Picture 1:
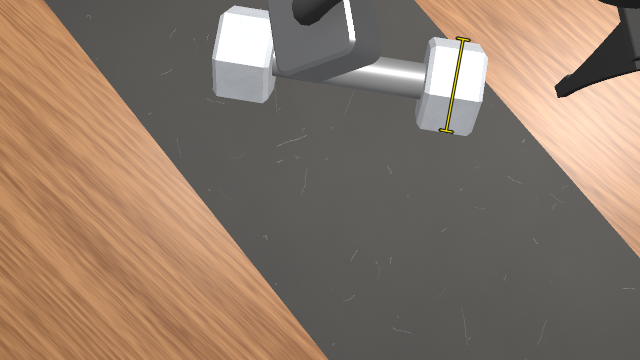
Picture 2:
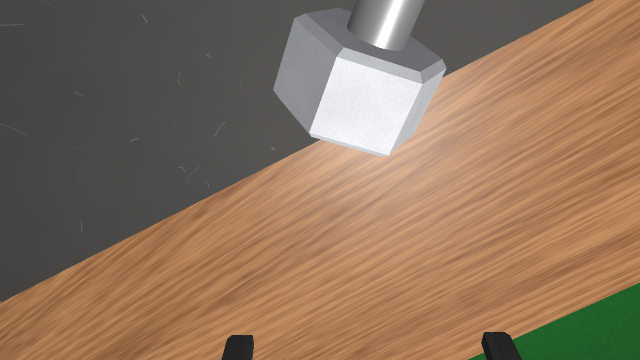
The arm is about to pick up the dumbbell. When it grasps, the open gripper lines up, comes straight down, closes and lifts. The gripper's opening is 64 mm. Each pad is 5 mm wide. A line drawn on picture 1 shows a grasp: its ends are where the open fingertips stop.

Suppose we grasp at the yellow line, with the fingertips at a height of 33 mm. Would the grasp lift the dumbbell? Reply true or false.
false

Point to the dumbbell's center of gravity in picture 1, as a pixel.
(348, 69)
